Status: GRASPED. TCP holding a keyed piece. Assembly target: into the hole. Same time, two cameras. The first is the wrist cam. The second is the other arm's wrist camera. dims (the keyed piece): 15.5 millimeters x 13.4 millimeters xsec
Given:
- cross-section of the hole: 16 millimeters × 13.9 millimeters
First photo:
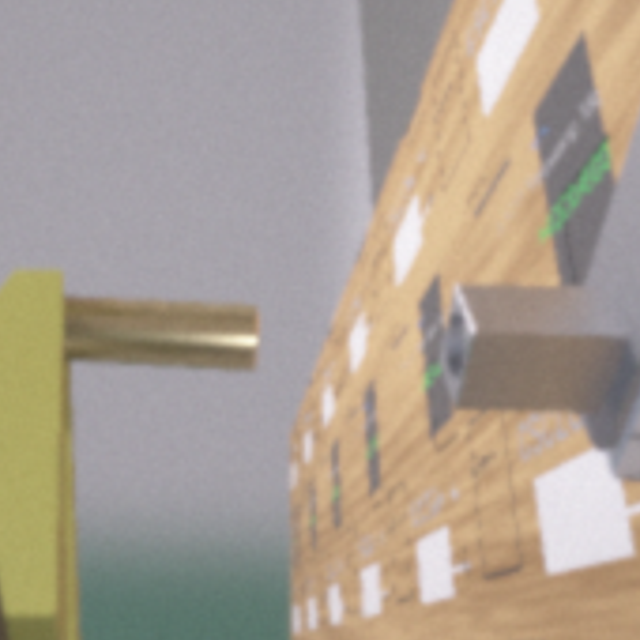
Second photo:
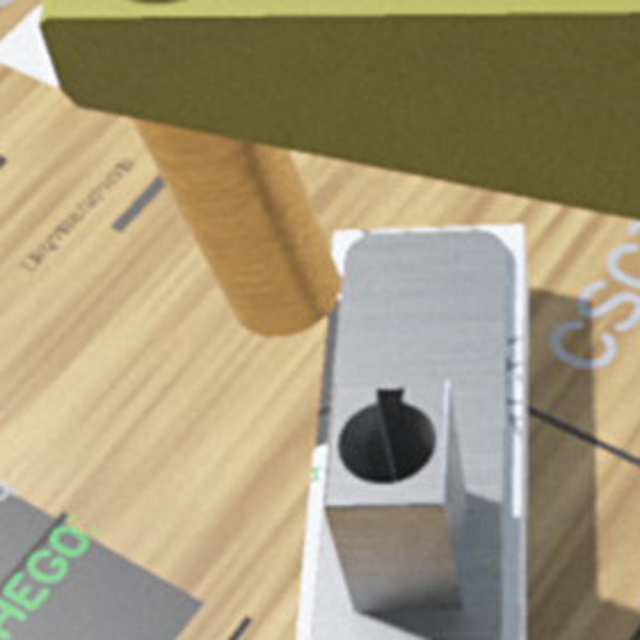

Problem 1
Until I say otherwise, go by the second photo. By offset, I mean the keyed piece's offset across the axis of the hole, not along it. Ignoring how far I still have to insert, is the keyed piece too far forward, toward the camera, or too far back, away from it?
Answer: It's too far forward.

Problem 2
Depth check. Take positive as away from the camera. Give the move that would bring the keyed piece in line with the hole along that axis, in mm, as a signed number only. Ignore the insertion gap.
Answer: +3

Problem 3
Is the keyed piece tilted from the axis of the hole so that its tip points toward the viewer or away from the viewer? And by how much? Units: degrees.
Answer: away, 1°

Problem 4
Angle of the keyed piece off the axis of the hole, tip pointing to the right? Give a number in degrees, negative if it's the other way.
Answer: 6

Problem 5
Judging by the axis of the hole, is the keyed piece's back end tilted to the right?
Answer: no

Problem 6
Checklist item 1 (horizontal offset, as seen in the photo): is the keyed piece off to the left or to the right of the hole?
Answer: Left

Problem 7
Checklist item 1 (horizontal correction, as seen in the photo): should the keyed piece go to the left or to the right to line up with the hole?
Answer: Right
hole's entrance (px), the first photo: (454, 346)
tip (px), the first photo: (256, 341)
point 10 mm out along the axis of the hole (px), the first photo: (406, 345)
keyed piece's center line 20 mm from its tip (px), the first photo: (167, 336)
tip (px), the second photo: (285, 289)
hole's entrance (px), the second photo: (387, 442)
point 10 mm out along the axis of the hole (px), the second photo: (377, 401)
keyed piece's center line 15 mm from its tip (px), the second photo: (248, 211)
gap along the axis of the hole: 41 mm
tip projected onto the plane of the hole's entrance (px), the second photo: (337, 476)
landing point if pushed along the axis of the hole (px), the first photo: (443, 346)

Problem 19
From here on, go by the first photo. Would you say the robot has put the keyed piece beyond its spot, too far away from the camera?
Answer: Yes

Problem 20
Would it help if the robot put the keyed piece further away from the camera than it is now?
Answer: No
